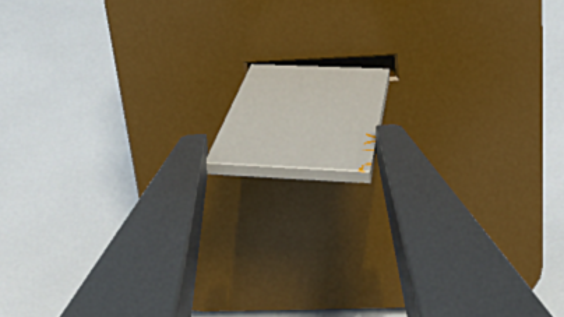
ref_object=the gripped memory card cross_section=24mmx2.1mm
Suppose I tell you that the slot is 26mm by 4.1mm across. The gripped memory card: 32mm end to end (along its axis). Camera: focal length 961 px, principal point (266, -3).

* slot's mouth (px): (320, 70)
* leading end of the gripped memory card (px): (319, 71)
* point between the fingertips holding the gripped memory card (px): (291, 143)
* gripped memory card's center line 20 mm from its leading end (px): (300, 130)
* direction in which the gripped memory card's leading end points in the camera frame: [0.20, -0.38, 0.90]
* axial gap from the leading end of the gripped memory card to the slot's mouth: 2.5 mm
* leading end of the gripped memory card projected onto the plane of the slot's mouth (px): (320, 65)
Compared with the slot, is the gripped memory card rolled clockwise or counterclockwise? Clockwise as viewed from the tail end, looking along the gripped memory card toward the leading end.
clockwise
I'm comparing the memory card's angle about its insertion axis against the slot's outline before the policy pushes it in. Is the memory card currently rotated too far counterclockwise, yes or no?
No.
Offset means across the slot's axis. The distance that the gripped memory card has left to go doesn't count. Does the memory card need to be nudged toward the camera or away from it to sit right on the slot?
Away from it
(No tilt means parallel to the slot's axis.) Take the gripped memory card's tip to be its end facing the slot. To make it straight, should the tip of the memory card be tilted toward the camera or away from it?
The tip should be tilted 2° away from the camera.
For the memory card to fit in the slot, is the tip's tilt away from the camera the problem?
No
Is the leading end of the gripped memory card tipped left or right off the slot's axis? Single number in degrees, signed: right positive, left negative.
6
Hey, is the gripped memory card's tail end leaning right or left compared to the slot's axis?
left
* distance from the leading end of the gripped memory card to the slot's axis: 1.1 mm
